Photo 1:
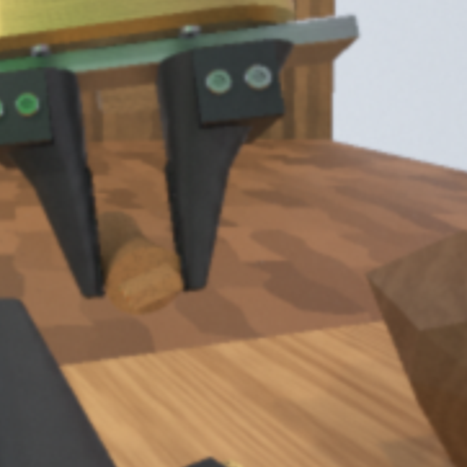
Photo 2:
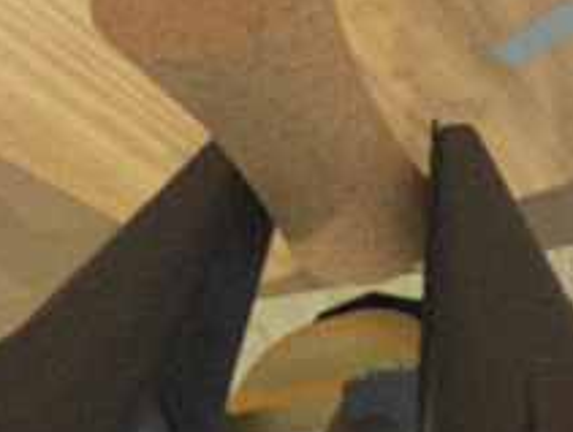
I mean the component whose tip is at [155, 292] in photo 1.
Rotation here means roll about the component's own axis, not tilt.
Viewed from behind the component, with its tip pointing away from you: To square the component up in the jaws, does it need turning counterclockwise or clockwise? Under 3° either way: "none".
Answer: counterclockwise
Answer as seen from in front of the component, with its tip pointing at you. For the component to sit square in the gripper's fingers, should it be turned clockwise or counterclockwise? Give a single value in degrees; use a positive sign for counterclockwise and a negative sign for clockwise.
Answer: -15.8
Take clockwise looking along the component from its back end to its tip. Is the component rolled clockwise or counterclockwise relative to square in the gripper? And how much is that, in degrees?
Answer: clockwise, 15.8°
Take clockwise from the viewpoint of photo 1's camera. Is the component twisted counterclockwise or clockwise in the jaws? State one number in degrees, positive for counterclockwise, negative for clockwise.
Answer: 15.8
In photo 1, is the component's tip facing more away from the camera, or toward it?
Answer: toward
